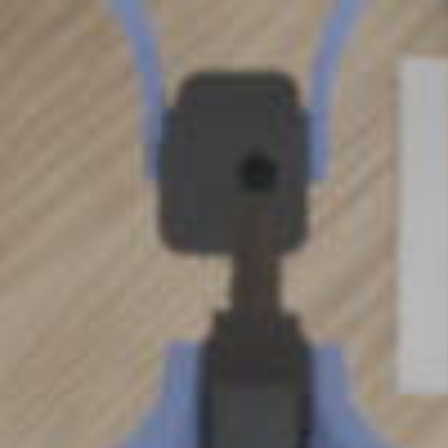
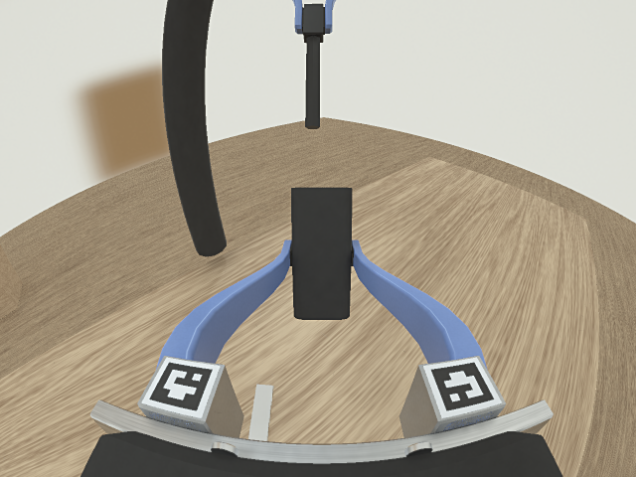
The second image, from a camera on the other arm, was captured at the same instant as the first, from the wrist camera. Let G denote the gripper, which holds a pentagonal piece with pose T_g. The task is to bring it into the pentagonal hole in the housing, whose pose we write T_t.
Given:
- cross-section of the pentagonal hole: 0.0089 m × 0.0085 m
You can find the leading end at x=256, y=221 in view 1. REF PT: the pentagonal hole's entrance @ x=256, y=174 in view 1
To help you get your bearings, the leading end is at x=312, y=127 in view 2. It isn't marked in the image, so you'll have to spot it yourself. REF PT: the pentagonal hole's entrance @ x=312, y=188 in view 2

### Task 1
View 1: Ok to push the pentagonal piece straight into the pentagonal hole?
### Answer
Yes. It's lined up and straight, so slide it straight in.
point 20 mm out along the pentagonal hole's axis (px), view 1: x=256, y=202
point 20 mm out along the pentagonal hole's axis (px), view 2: x=312, y=149
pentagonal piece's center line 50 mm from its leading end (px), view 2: x=313, y=46
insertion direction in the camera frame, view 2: [0.00, 0.99, 0.14]
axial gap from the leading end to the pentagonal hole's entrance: 31.8 mm
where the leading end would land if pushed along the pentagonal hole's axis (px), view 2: x=312, y=188
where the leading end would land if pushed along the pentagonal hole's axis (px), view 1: x=256, y=174

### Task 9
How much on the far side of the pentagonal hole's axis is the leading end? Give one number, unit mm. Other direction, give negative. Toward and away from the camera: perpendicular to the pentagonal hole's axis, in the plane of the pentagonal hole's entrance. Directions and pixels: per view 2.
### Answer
0.0

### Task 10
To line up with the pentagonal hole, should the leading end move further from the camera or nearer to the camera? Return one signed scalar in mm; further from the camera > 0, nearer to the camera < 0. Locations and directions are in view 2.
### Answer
0.0
